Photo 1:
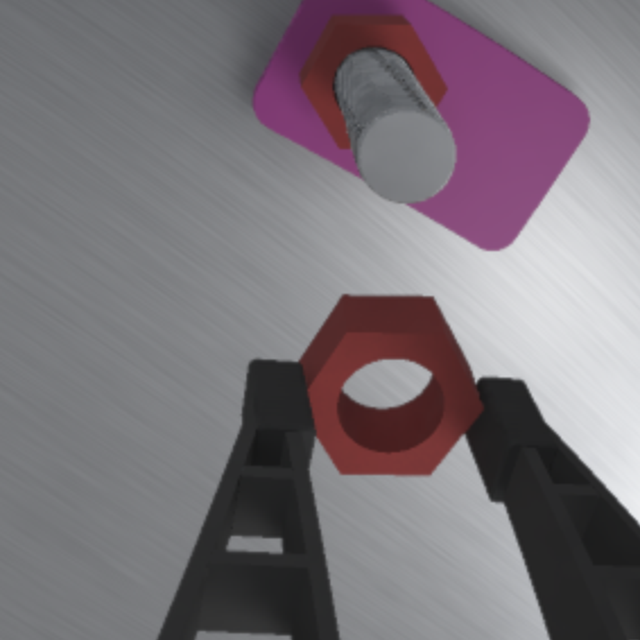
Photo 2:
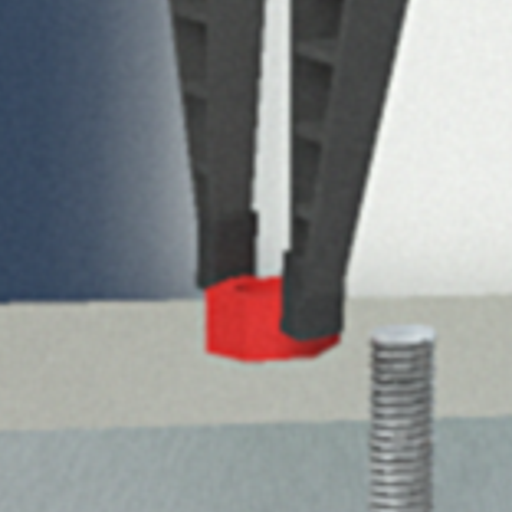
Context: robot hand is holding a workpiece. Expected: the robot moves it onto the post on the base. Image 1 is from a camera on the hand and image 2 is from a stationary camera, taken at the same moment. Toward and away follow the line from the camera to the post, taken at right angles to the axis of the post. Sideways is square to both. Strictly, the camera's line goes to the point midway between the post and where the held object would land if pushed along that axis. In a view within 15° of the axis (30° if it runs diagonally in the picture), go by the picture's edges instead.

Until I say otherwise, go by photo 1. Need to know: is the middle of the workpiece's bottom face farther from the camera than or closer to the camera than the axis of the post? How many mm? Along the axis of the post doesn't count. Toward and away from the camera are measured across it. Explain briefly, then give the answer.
Photo 1: leading end at (384, 364), post at (407, 157)
Photo 2: leading end at (273, 348), post at (403, 331)
Let g be the gap along the axis, d the offset away from photo 1's camera, and s the offset to the right in photo 1
s ≈ -12.5 mm
In photo 1 it looks 29.9 mm out along the axis: 0.32 g + 0.94 d + 0.13 s = 29.9
In photo 2 it looks -3.3 mm out along the axis: 0.98 g - 0.18 d - 0.11 s = -3.3
Solving: g = 1.3 mm, d = 33.1 mm
So: farther, 33.1 mm

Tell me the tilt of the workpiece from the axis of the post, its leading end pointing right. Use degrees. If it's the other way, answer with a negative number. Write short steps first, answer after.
Leading end at (384, 364)
10 mm back along its center line: (389, 395)
If it were straight, that would be at (389, 395)
The difference has a component of 0.5 px left
At about 6.26 px/mm, that's 0.5 / 6.26 = 0.1 mm
Its tail end leans asin(0.1 / 10) = 1° that way, so its leading end points right
So: 1
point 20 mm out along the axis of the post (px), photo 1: (426, 201)
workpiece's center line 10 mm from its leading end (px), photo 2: (273, 303)
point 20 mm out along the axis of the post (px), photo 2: (403, 244)
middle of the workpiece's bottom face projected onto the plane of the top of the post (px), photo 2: (273, 354)
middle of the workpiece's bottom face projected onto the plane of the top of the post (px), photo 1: (383, 360)
